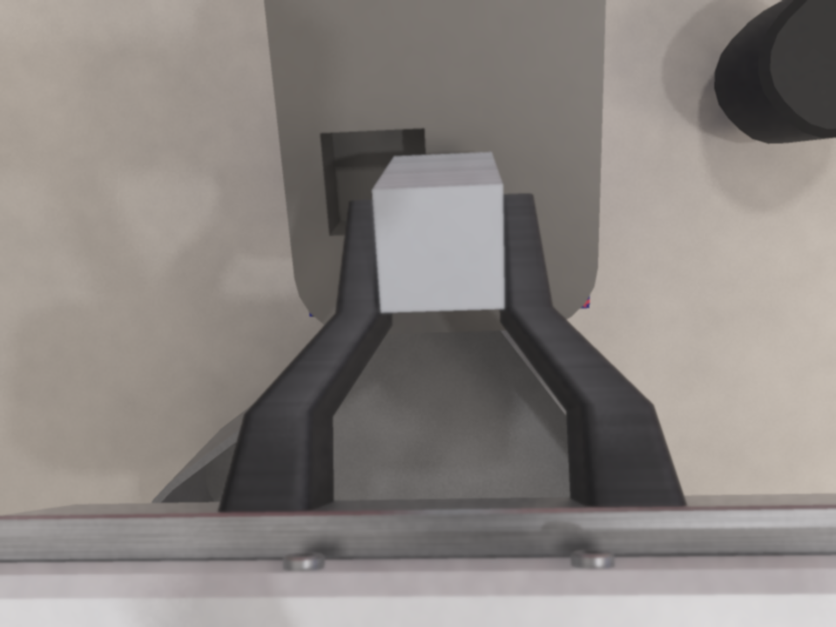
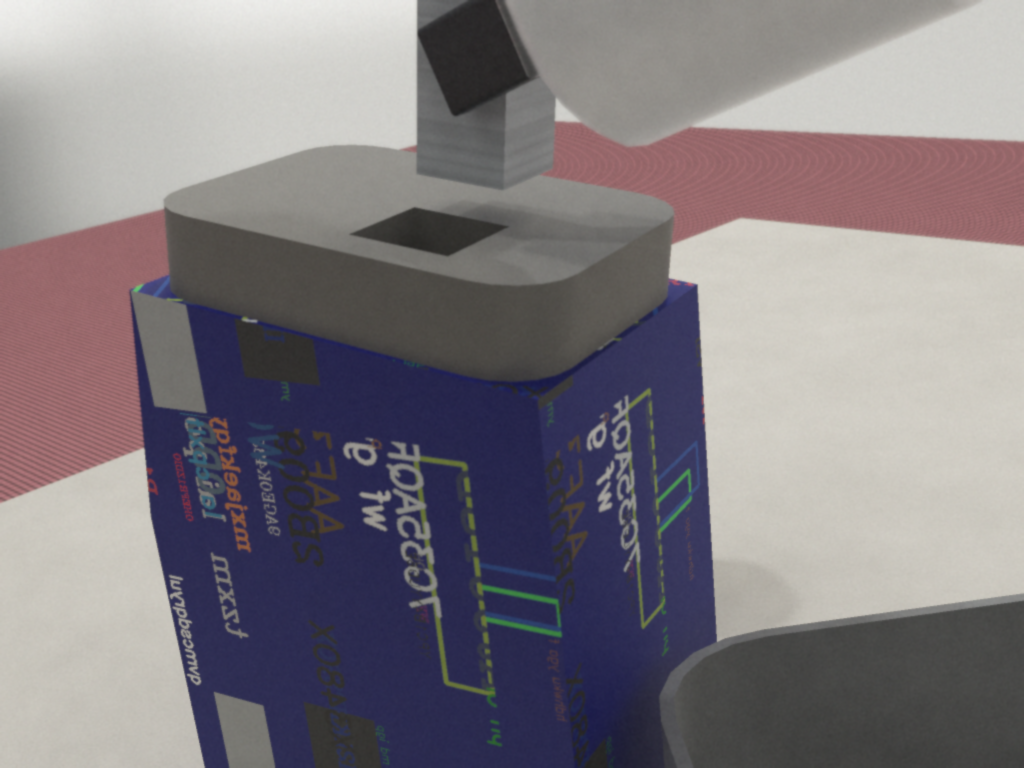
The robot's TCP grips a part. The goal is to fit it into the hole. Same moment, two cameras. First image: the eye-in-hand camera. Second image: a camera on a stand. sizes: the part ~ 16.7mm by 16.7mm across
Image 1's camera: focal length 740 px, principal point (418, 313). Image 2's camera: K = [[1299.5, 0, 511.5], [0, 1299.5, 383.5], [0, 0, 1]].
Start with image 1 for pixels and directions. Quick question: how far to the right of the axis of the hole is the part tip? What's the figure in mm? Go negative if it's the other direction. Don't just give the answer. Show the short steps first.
Tip at (444, 202), hole at (375, 183)
Gap along the axis ≈ 7.5 mm
Pushed straight in, it lands at (445, 195)
Its miss has a component of 69.6 px to the right
Scale that way ≈ 5.4 px/mm
Offset = 69.6 / 5.4 = 12.9 mm
So: +12.9

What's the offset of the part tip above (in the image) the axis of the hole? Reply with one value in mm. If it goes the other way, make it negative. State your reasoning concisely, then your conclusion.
Tip at (444, 202), hole at (375, 183)
Gap along the axis ≈ 7.5 mm
Pushed straight in, it lands at (445, 195)
Its miss has a component of 11.0 px toward the bottom of the picture
Scale that way ≈ 5.41 px/mm
Offset = 11.0 / 5.41 = 2.0 mm
So: -2.0

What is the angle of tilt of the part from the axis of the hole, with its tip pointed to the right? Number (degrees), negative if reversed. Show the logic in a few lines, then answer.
Tip at (444, 202)
30 mm back along its center line: (440, 243)
If it were straight, that would be at (440, 243)
The difference has a component of 0.3 px to the left
At about 7.3 px/mm, that's 0.3 / 7.3 = 0.0 mm
Its back end leans asin(0.0 / 30) = 0° that way
So: 0

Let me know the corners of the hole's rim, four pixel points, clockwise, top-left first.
(319, 133), (424, 128), (429, 232), (329, 235)

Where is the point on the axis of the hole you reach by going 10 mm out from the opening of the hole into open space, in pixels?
(369, 192)

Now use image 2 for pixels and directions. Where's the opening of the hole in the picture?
(430, 230)

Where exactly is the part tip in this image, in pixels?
(485, 171)

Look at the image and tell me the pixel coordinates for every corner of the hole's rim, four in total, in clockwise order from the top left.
(348, 234), (414, 207), (509, 226), (448, 256)

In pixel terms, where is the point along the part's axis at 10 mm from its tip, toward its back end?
(487, 112)

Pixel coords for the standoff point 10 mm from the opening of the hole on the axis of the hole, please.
(430, 170)

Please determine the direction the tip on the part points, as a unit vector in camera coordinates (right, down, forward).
[-0.03, 0.91, 0.41]

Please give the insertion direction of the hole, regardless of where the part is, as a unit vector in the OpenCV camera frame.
[-0.03, 0.91, 0.41]

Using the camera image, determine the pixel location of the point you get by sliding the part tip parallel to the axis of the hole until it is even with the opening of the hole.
(484, 214)
